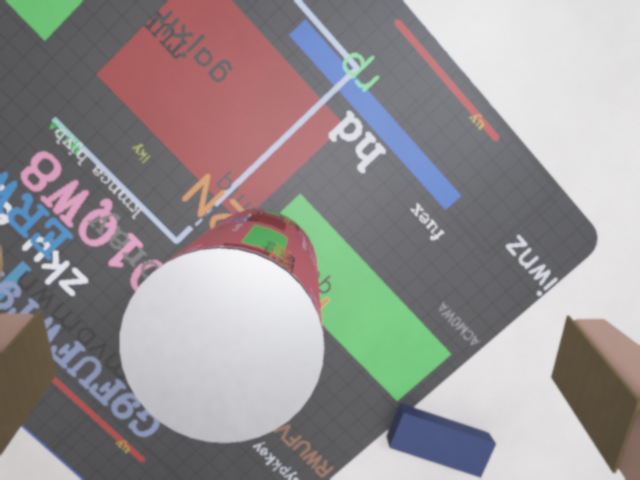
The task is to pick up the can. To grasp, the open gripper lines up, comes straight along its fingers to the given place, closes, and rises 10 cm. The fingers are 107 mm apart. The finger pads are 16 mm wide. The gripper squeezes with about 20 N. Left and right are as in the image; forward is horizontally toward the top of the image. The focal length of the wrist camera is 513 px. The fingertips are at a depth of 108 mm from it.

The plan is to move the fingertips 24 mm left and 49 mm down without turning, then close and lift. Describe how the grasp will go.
The fingers miss it, and close on air.

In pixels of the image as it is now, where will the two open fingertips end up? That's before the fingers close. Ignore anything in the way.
(49, 285) and (403, 288)

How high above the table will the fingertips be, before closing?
129 mm

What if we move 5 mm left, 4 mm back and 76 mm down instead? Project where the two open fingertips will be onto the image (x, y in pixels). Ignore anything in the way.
(142, 276) and (442, 279)

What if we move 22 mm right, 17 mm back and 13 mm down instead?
(177, 391) and (616, 393)
